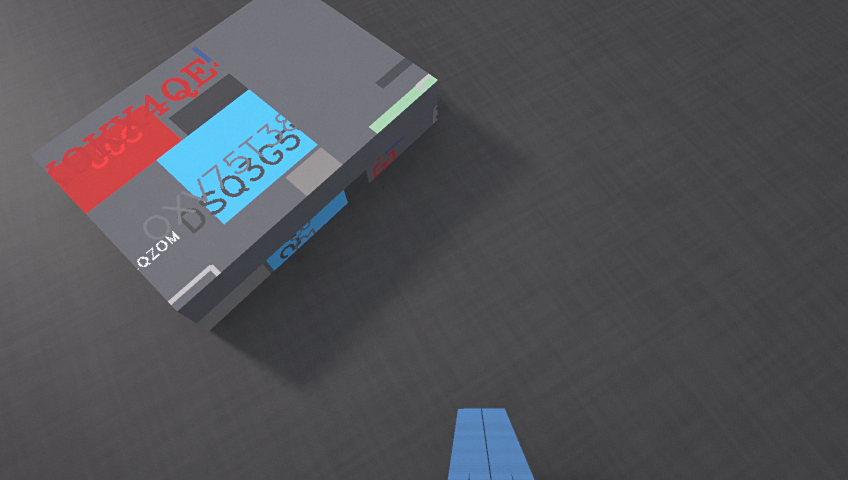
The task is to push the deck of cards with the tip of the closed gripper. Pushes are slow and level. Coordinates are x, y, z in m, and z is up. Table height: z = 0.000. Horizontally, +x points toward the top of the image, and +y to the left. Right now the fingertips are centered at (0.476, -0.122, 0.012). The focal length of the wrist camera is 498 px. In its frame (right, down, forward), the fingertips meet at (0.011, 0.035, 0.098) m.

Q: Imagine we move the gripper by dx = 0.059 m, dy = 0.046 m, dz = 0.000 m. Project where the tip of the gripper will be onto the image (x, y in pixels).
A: (282, 164)

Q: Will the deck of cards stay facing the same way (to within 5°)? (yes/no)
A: yes
